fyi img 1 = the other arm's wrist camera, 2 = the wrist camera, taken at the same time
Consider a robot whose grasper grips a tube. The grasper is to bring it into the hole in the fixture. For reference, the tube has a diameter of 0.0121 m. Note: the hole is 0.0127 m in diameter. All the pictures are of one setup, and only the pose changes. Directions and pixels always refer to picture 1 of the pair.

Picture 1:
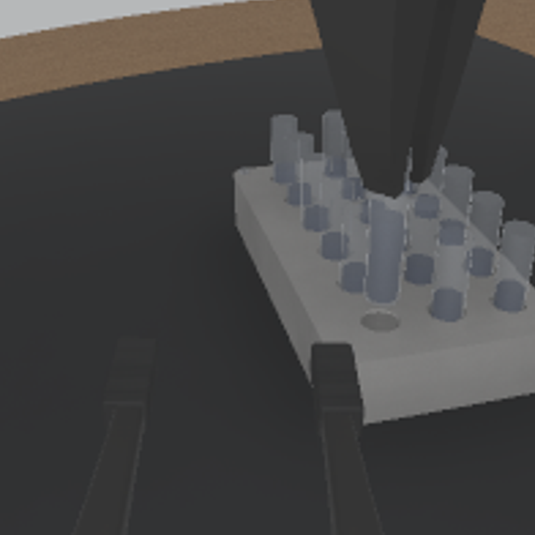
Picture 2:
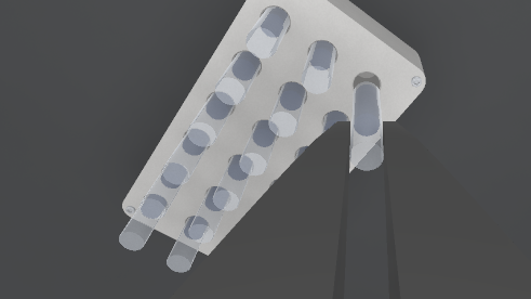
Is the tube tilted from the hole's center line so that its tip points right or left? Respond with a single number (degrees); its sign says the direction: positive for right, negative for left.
0.0

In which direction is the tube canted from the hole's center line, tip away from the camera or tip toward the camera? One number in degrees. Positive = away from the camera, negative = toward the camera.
0.0

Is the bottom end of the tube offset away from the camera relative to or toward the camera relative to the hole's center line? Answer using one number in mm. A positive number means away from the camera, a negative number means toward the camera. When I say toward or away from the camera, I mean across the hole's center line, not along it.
0.0

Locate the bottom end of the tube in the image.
(381, 298)

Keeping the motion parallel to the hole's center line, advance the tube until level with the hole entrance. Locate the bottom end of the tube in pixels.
(380, 320)

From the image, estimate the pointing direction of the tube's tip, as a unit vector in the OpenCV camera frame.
[0.05, 0.81, 0.58]

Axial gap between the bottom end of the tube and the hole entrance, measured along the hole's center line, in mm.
8.9 mm

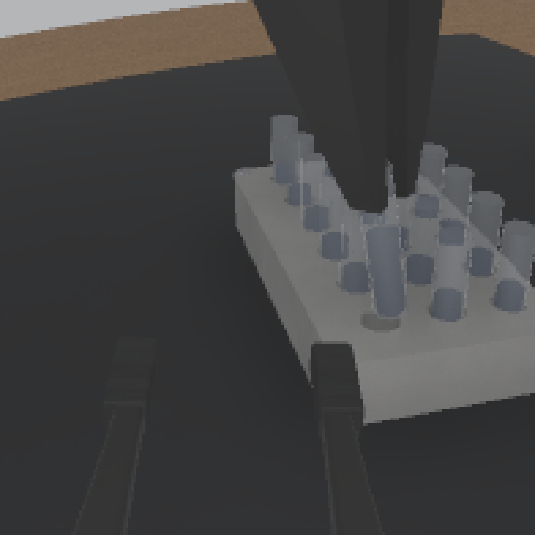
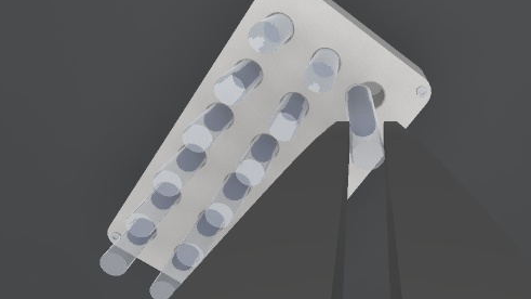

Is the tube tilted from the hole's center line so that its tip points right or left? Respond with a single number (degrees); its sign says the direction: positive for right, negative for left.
+10.2

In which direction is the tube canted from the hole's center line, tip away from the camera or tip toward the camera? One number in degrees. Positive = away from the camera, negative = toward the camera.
-0.3

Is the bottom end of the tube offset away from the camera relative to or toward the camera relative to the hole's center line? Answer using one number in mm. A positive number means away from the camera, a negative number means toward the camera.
+4.5

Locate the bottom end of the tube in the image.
(391, 311)

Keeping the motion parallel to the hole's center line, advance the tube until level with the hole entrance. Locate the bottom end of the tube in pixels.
(391, 314)

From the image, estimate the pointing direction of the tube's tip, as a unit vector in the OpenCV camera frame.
[0.22, 0.82, 0.53]

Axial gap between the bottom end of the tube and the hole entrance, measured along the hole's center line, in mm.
1.1 mm

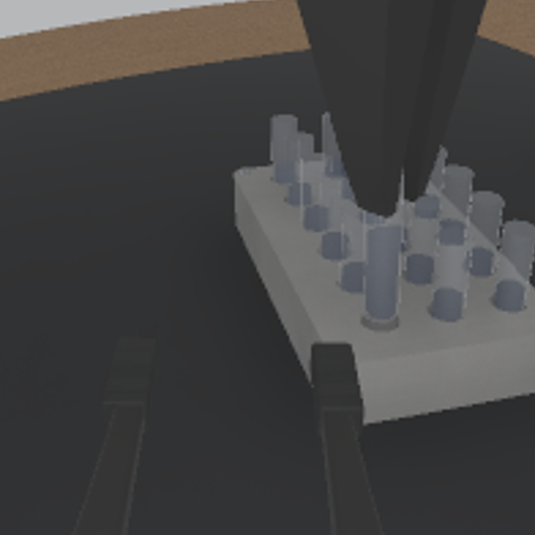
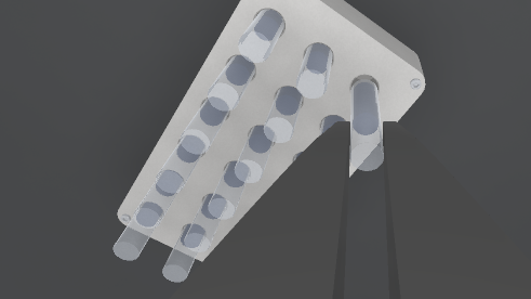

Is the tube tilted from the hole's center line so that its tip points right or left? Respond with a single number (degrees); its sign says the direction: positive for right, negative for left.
+2.0

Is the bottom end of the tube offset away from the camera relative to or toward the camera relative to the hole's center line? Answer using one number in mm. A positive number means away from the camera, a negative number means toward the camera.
+0.1

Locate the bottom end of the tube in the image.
(380, 314)

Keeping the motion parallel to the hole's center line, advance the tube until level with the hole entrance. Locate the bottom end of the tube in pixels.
(380, 320)

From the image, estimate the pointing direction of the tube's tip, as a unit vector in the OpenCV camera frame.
[0.09, 0.82, 0.57]

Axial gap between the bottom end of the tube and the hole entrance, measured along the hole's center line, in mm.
2.5 mm
